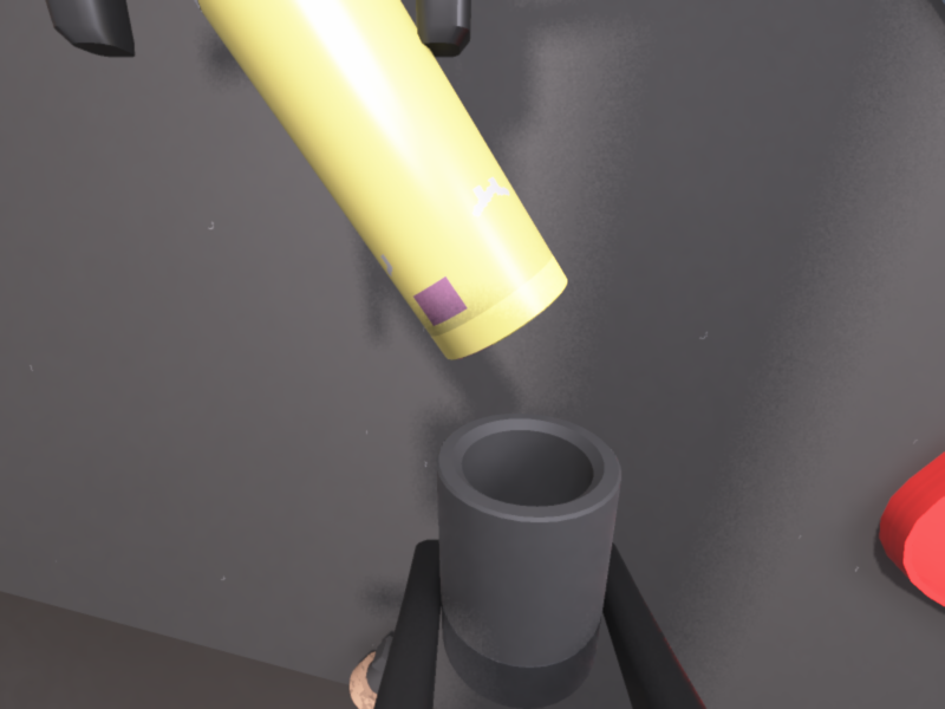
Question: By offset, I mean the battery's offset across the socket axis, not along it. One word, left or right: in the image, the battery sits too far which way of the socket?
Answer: left
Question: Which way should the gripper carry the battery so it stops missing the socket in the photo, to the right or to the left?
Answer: It should carry it to the right.
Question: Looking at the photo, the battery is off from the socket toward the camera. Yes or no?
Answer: Yes
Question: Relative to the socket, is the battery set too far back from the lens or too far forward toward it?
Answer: Too far forward toward the lens, 2.1 mm.
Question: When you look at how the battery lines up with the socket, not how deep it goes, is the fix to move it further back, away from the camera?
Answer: Yes
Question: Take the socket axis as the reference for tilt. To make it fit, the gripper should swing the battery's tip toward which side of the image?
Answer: Left
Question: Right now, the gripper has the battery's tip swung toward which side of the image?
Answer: Right
